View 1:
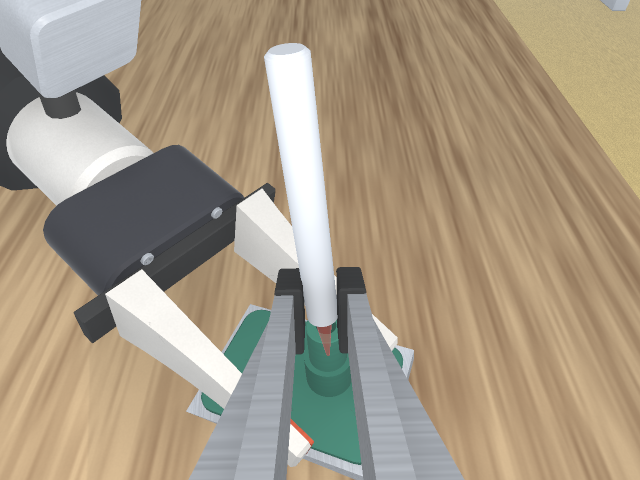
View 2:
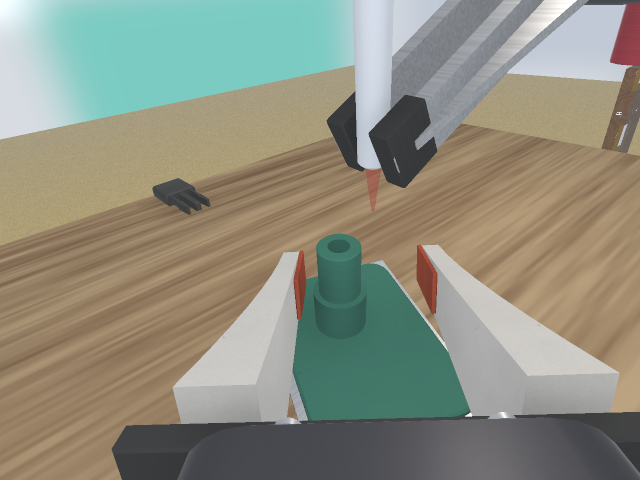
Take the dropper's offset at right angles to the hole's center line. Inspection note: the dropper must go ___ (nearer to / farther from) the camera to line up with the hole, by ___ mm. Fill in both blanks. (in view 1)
Farther from, 15.7 mm
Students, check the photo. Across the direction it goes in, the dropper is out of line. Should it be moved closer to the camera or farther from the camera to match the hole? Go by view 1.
Farther
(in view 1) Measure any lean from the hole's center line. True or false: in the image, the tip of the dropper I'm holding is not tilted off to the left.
True
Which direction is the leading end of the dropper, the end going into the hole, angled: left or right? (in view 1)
right
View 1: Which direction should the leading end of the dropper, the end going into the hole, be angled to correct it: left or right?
left
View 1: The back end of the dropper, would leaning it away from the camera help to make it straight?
No
